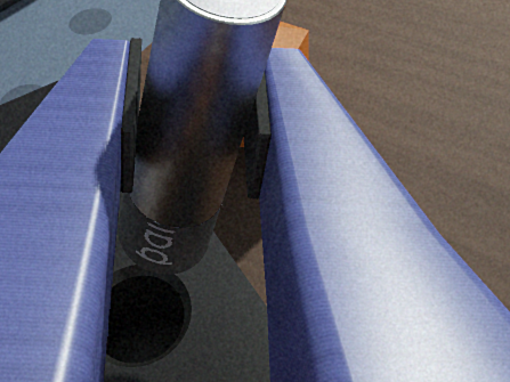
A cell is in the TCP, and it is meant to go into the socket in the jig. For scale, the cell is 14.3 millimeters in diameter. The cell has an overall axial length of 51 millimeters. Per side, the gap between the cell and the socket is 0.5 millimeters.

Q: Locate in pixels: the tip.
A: (163,232)
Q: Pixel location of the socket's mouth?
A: (137,312)
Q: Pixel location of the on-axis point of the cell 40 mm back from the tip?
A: (211,43)
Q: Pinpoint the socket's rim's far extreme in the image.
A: (129,272)
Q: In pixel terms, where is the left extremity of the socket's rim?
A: (92,325)
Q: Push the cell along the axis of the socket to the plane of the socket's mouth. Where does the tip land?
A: (176,301)
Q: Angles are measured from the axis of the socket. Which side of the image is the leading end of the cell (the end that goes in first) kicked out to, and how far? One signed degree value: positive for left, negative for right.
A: 14°
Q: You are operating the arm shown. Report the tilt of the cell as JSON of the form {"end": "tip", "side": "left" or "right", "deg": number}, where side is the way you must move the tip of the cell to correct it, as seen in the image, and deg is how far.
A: {"end": "tip", "side": "right", "deg": 14}
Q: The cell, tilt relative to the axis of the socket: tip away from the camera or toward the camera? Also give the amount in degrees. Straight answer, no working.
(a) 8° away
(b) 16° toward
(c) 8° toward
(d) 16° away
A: a
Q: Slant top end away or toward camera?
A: away
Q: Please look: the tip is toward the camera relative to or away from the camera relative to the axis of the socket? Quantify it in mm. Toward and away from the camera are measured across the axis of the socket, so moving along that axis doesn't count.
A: 0.0 mm
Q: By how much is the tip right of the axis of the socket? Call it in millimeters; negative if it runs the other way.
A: 6.8
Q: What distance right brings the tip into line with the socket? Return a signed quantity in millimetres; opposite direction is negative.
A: -6.8
